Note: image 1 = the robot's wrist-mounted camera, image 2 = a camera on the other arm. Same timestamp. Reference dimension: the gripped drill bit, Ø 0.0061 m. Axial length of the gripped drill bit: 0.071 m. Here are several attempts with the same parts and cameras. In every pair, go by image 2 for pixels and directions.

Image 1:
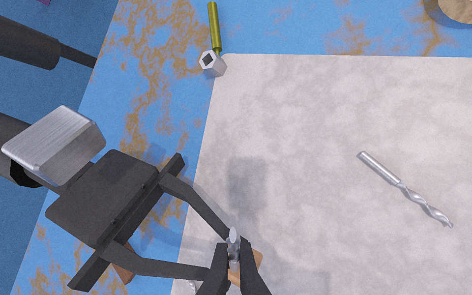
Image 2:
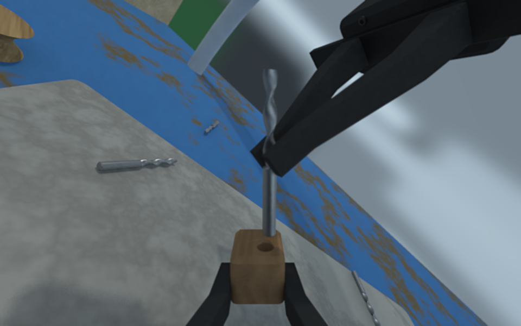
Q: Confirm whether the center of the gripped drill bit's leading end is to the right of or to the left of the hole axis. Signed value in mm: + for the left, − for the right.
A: -1.6
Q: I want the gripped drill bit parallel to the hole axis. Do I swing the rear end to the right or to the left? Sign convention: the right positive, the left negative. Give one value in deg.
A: 0
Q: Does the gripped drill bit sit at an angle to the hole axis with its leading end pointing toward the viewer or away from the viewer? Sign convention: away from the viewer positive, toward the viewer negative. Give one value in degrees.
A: 0
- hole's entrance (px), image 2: (265, 246)

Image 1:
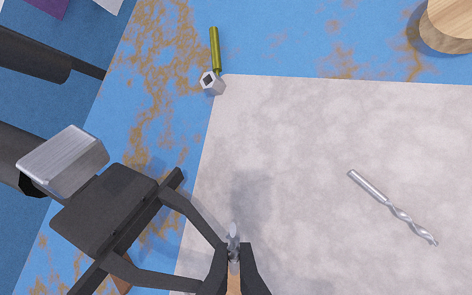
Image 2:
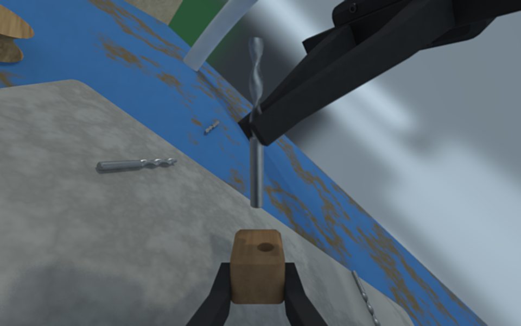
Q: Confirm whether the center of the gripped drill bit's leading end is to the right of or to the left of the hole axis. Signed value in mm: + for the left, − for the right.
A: 3.9
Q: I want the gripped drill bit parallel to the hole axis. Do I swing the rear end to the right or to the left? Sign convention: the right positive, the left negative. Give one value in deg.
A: 0
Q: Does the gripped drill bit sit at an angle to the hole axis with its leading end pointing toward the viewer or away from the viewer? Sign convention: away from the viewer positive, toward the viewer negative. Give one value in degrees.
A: 0
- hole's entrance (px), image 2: (265, 246)

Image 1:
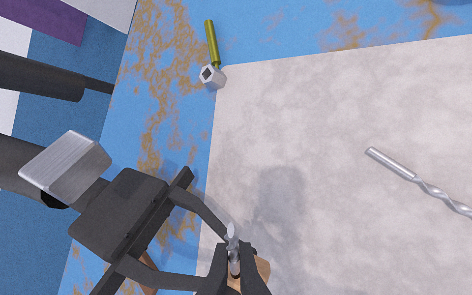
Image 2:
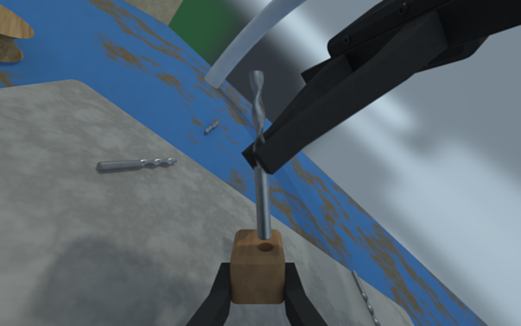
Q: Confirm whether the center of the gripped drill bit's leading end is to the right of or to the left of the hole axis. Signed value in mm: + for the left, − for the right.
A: 0.4
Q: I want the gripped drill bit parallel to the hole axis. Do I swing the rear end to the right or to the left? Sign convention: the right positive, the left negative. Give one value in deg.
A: 3
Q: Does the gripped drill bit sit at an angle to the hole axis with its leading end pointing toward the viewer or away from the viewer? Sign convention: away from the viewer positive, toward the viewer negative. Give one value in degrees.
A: -7
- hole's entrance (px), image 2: (265, 246)

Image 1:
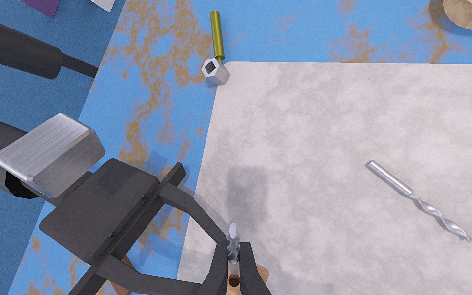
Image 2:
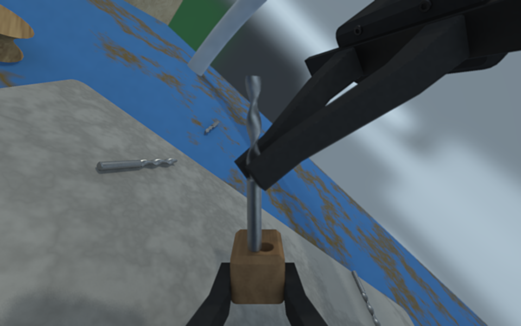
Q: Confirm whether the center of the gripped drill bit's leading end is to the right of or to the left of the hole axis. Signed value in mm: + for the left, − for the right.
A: 4.8
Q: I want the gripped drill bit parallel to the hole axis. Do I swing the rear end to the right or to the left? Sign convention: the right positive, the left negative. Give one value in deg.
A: 0
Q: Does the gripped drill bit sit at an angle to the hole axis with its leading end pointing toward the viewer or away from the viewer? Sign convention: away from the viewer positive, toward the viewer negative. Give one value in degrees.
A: 0
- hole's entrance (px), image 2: (265, 246)

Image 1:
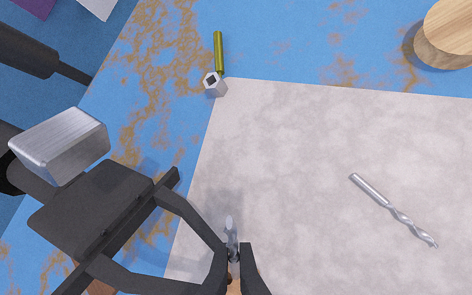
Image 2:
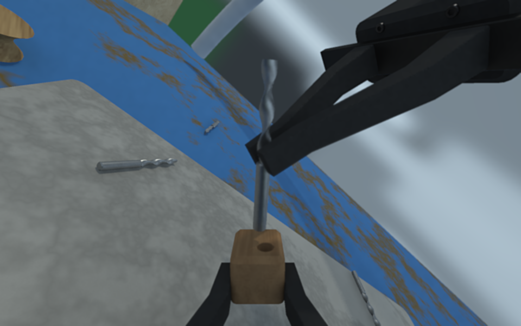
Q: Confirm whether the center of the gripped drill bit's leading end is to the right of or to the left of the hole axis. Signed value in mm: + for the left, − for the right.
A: 2.8
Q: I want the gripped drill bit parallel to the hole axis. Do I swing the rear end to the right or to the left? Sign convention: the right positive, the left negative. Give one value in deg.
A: -3
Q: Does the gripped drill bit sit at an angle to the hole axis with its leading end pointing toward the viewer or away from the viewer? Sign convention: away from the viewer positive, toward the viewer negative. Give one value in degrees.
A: 7
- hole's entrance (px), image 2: (265, 246)
